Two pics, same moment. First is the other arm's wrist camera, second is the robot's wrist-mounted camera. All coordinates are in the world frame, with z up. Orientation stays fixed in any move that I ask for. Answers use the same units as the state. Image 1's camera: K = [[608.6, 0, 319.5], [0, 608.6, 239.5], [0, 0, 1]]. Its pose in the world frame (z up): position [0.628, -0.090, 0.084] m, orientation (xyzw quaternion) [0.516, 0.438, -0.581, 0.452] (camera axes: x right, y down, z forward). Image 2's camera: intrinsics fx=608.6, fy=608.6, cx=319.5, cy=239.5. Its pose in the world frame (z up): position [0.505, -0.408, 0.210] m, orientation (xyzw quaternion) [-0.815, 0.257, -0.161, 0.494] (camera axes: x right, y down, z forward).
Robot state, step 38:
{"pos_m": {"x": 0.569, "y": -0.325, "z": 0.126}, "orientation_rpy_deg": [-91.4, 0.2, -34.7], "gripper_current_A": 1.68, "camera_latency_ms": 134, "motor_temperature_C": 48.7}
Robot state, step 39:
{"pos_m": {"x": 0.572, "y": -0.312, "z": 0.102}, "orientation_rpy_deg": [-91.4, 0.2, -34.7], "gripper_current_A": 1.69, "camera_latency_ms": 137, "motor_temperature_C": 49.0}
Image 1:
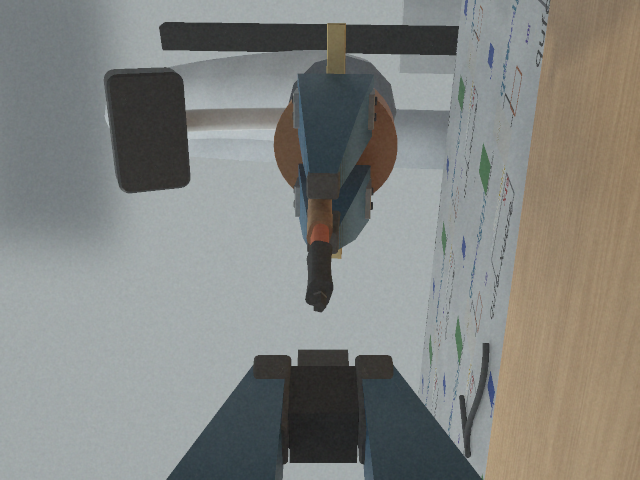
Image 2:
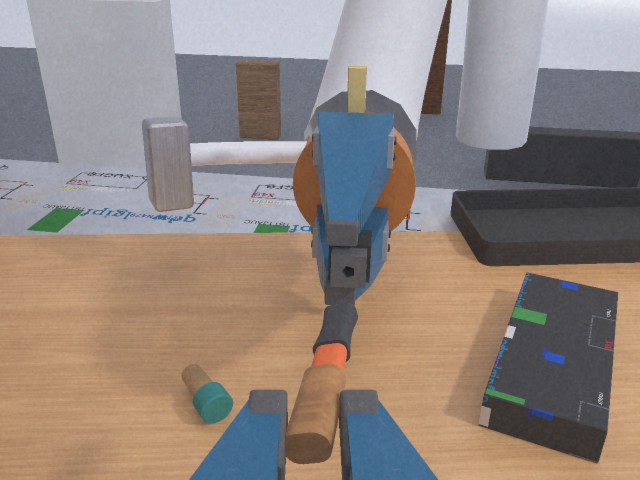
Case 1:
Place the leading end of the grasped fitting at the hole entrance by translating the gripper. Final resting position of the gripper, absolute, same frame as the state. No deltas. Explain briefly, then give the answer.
Now at {"x": 0.572, "y": -0.312, "z": 0.102}
Move by {"x": 0.018, "y": 0.021, "z": -0.004}
x: 0.572 + 0.018 = 0.590
y: -0.312 + 0.021 = -0.291
z: 0.102 - 0.004 = 0.098
Answer: {"x": 0.590, "y": -0.291, "z": 0.098}
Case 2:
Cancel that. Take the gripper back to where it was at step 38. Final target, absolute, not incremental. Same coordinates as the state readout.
{"x": 0.569, "y": -0.325, "z": 0.126}
